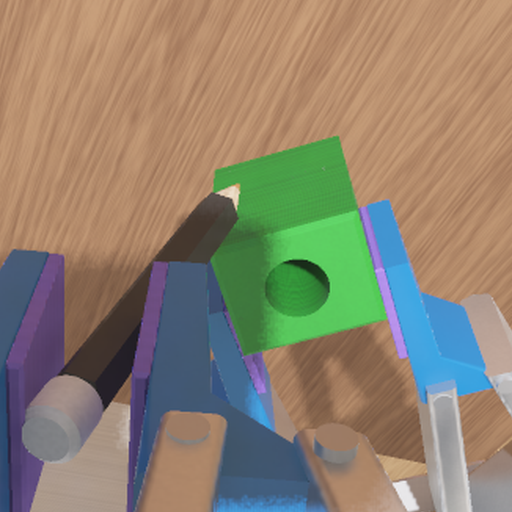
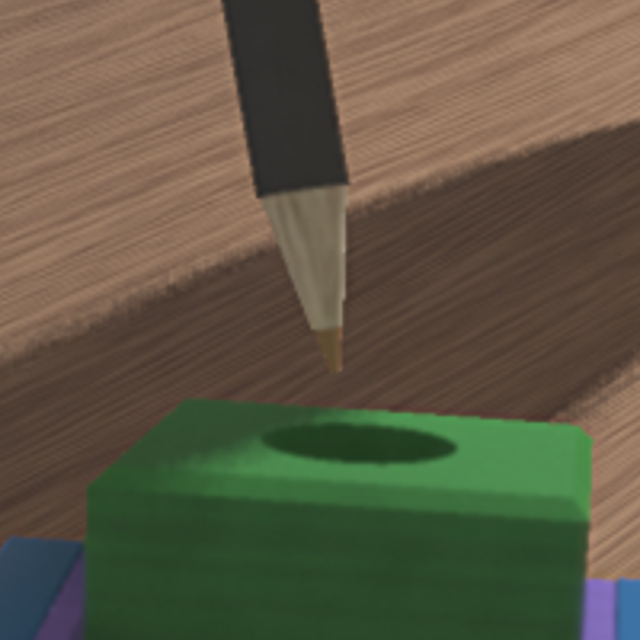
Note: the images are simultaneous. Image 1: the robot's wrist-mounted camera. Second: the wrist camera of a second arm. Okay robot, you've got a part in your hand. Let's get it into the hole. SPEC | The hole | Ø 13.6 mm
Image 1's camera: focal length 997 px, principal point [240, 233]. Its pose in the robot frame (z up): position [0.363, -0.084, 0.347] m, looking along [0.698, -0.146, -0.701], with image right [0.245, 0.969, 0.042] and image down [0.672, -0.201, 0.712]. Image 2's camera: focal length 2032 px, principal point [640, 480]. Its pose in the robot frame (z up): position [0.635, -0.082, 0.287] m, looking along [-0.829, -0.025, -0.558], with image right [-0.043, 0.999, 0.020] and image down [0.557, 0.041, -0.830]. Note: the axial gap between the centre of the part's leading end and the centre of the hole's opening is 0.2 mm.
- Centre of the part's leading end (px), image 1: [237, 185]
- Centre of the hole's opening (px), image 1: [297, 288]
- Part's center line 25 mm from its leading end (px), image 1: [201, 233]
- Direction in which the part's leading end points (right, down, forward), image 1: [0.25, -0.38, 0.89]
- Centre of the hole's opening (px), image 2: [360, 443]
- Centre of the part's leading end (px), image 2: [335, 372]
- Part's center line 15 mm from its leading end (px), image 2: [303, 188]
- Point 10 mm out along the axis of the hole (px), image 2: [366, 299]
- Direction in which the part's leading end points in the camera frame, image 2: [0.15, 0.98, 0.13]
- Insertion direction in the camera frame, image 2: [-0.08, 0.97, 0.22]
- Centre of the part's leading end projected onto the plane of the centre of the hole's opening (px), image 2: [334, 375]
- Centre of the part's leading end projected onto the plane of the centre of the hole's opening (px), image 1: [237, 185]

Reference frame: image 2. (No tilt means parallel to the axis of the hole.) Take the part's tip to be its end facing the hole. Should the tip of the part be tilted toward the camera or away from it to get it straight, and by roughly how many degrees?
Away from the camera, 7°

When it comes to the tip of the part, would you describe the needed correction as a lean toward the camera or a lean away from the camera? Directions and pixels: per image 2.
Away

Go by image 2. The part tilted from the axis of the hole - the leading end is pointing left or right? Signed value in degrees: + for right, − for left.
12

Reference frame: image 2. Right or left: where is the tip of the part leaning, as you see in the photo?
right

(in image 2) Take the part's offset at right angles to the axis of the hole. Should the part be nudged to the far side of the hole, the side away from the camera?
No

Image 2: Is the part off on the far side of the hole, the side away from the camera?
Yes
